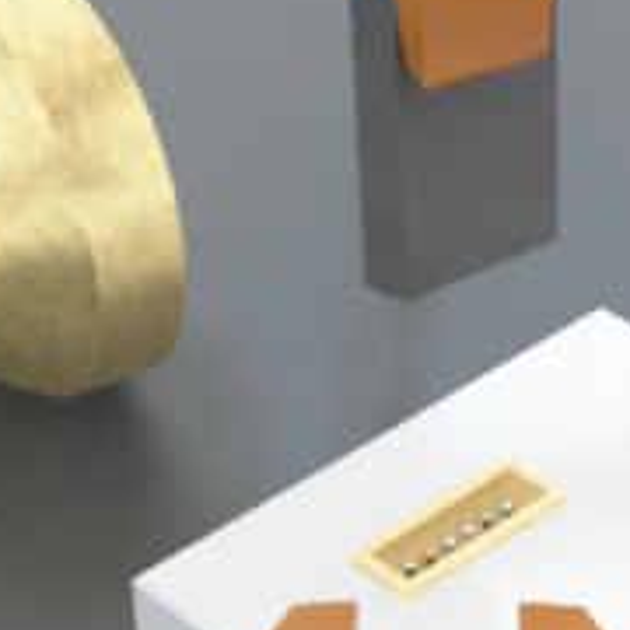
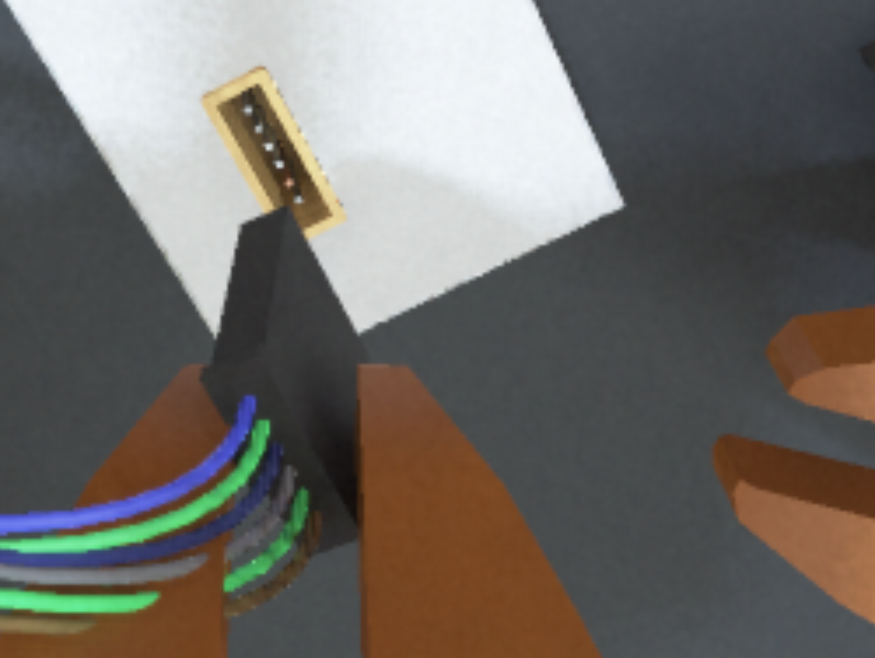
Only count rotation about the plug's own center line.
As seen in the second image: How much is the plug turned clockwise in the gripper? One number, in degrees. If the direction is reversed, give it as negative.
-26
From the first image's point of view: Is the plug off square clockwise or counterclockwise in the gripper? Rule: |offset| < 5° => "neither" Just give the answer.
Counterclockwise
